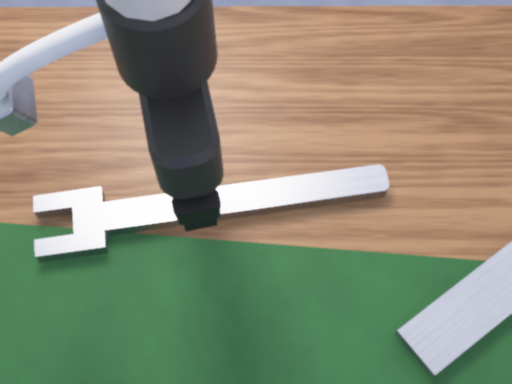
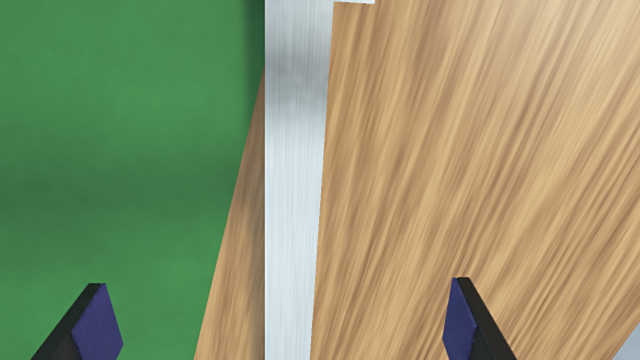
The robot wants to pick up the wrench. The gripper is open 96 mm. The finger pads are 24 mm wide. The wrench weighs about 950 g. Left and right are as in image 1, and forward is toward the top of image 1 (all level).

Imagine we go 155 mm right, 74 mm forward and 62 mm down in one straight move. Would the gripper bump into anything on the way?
No
